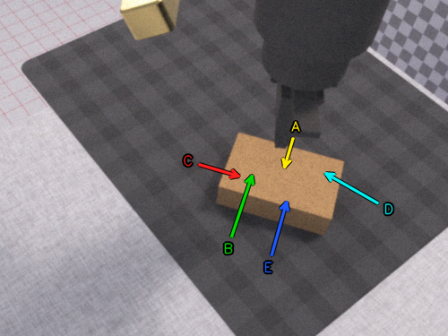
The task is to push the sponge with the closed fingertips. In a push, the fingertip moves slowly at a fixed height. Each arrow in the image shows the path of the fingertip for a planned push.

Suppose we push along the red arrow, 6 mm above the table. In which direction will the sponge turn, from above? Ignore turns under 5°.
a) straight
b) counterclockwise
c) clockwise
a
